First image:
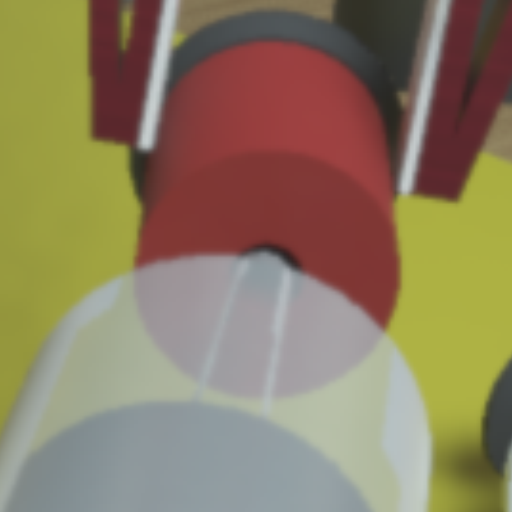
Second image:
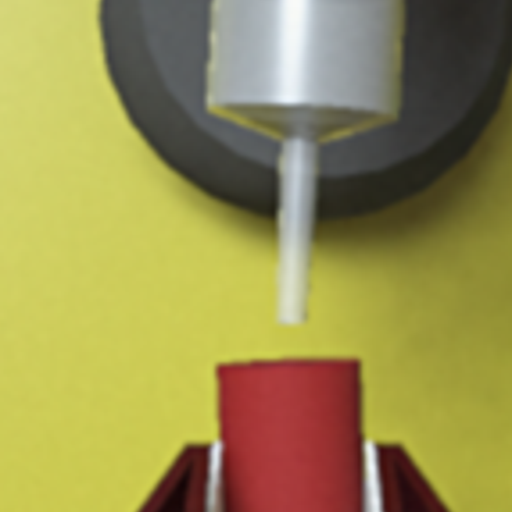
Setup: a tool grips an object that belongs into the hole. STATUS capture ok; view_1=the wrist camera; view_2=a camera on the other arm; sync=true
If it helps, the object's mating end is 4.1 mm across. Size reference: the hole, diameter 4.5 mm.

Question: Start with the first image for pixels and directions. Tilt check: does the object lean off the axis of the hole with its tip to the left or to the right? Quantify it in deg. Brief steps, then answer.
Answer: Tip at (262, 279)
20 mm back along its center line: (225, 427)
If it were straight, that would be at (260, 432)
The difference has a component of 35.7 px to the left
At about 19.86 px/mm, that's 35.7 / 19.86 = 1.8 mm
Its tail end leans asin(1.8 / 20) = 5° that way, so its tip points to the right
Answer: 5 degrees right

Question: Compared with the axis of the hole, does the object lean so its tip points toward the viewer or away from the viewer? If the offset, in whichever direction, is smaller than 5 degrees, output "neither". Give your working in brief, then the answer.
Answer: Tip at (262, 279)
20 mm back along its center line: (225, 427)
If it were straight, that would be at (260, 432)
The difference has a component of 5.0 px toward the viewer
At about 17.77 px/mm, that's 5.0 / 17.77 = 0.3 mm
Its tail end leans asin(0.3 / 20) = 1° that way, so its tip points away from the viewer
Answer: neither

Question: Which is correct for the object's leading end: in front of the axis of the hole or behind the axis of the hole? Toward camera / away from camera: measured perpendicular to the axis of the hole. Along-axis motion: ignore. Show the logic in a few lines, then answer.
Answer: The first image: tip at (262, 279), hole at (266, 278)
The second image: tip at (291, 323), hole at (288, 362)
Let g be the gap along the axis, d the offset away from the first image's camera, and s the offset to the right in the first image
s ≈ -0.2 mm
In the first image it looks 0.0 mm out along the axis: 0.38 g + 0.92 d = 0.0
In the second image it looks 4.2 mm out along the axis: 1.0 g + 0.06 d - 0.01 s = 4.2
Solving: g = 4.3 mm, d = -1.8 mm
Answer: In front

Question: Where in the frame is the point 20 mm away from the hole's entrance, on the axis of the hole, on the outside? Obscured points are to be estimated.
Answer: (265, 426)

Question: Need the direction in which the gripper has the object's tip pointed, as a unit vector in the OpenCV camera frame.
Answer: [0.19, -0.51, 0.84]

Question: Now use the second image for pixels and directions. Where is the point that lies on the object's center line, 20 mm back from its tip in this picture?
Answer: (301, 140)

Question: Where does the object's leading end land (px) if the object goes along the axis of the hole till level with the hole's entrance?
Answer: (293, 362)

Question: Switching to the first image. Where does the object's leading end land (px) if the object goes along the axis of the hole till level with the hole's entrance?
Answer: (262, 251)
